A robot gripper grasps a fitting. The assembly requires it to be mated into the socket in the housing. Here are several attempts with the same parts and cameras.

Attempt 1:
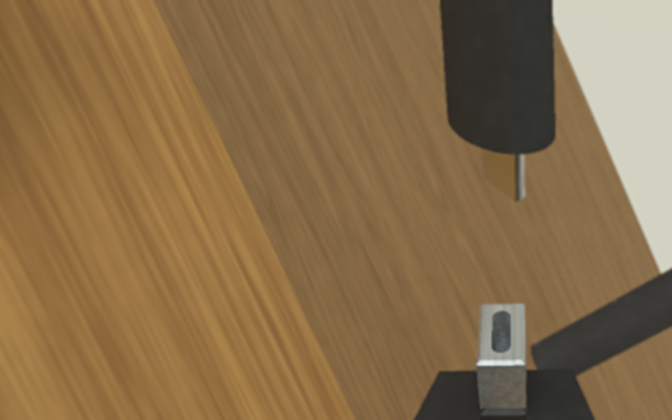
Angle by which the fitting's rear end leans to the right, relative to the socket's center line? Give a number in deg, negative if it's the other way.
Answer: 0
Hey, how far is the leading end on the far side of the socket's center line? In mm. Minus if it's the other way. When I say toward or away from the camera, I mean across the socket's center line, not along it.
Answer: 1
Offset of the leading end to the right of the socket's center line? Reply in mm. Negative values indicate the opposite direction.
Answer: 1

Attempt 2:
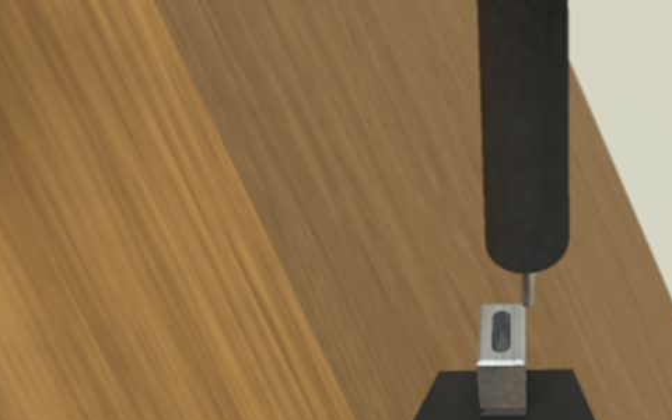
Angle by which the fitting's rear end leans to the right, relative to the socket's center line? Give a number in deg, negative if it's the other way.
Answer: 0
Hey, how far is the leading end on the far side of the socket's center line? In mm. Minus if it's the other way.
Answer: -1
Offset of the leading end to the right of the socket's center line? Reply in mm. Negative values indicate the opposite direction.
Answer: 3

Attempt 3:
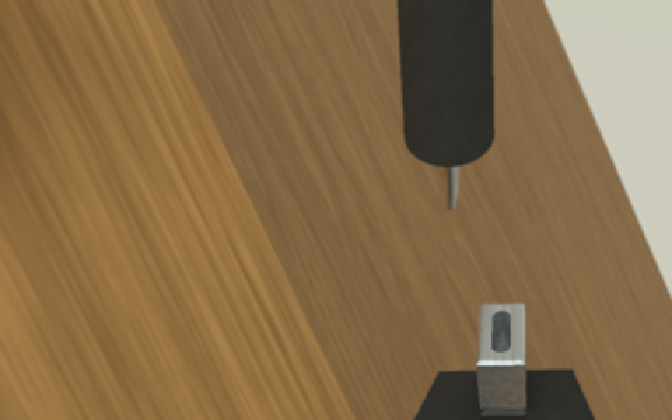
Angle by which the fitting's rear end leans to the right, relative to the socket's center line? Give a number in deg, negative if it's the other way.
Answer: 4
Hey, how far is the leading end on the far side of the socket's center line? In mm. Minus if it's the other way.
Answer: 4
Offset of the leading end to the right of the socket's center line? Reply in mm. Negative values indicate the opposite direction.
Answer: -4

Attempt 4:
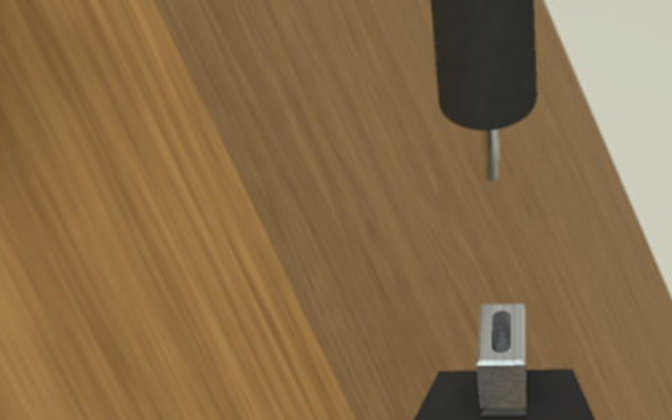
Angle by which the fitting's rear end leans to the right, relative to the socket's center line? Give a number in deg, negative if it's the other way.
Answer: 0
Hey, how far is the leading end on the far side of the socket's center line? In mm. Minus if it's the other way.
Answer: 0
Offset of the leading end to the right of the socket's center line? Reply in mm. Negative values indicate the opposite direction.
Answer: 0

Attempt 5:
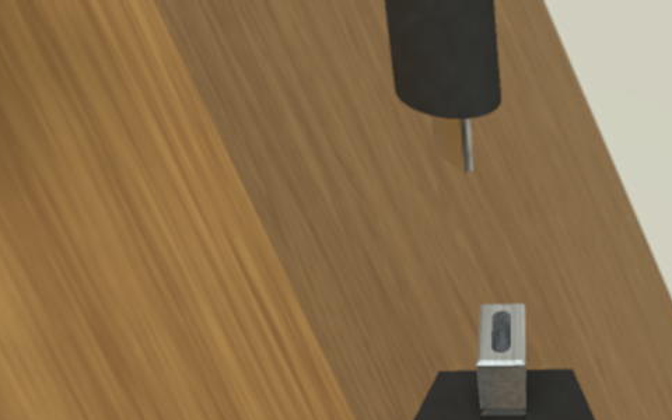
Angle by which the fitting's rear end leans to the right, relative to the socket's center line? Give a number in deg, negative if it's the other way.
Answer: 0
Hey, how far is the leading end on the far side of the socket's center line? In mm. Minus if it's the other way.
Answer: 3
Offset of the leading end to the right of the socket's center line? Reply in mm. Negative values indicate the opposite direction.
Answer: -4

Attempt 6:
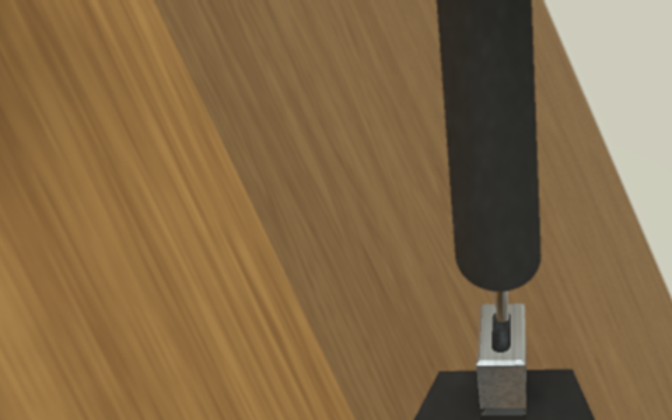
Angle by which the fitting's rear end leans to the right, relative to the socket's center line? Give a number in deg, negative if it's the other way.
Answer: 0
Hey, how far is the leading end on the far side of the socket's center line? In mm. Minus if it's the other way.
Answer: -3
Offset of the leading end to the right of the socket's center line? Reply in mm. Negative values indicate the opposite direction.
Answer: 0

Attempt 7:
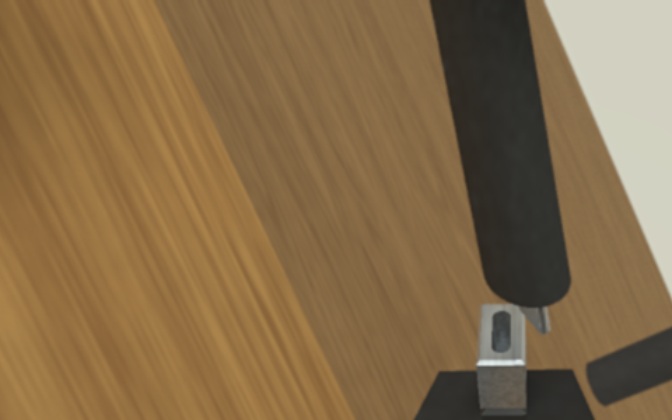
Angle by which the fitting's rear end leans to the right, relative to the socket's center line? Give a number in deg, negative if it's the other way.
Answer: -7
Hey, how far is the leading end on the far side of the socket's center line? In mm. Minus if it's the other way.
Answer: 0
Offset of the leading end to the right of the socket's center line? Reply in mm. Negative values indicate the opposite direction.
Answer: 4

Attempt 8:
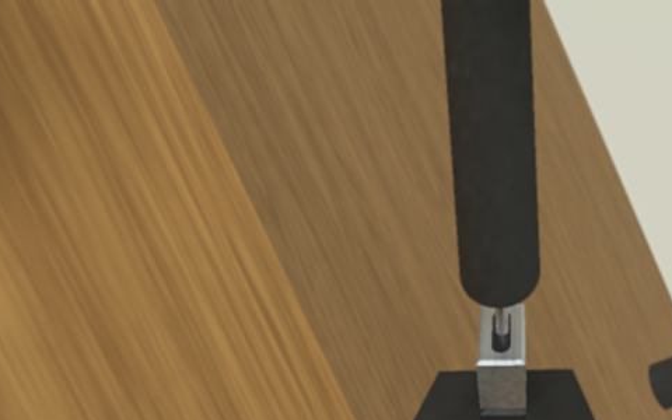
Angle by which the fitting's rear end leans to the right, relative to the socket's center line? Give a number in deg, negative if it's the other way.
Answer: 0
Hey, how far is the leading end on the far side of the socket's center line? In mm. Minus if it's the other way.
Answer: 0
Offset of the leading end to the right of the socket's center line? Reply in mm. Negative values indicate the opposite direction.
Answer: 0
